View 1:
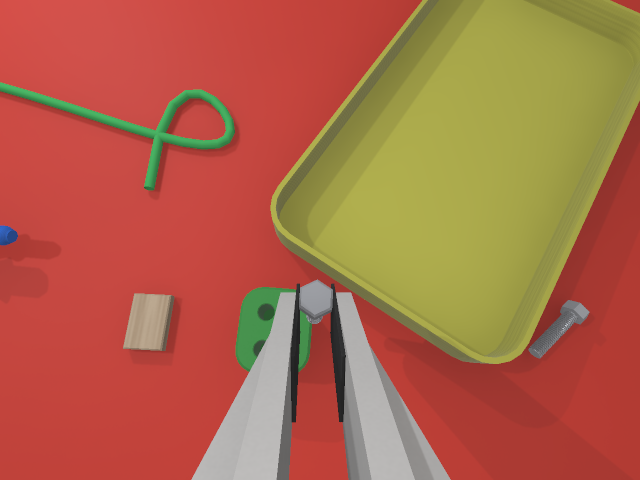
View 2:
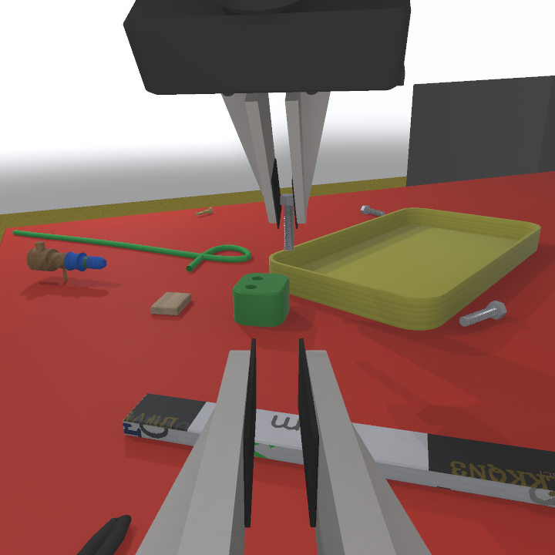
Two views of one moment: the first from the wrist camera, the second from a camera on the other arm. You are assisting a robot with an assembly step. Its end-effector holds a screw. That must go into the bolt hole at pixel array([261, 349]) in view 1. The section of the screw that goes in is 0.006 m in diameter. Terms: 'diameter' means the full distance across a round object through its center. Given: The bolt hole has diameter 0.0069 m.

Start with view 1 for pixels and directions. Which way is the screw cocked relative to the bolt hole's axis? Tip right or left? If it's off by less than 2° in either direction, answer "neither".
neither

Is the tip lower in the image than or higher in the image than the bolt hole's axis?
Higher

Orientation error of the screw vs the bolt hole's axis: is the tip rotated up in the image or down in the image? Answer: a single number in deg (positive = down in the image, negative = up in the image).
+3.3

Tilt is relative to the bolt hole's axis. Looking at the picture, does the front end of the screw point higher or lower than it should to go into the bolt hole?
lower
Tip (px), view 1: (314, 316)
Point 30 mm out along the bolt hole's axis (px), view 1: (249, 348)
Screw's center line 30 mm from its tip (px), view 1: (315, 299)
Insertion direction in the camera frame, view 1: [-0.01, 0.31, 0.95]
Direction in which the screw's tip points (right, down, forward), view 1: [-0.02, 0.36, 0.93]
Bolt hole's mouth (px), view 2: (251, 286)
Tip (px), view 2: (288, 249)
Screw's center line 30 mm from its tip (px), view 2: (288, 198)
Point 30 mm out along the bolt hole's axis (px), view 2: (249, 237)
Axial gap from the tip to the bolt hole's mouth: 20 mm
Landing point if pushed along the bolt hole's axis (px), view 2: (289, 281)
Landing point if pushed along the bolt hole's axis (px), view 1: (314, 320)
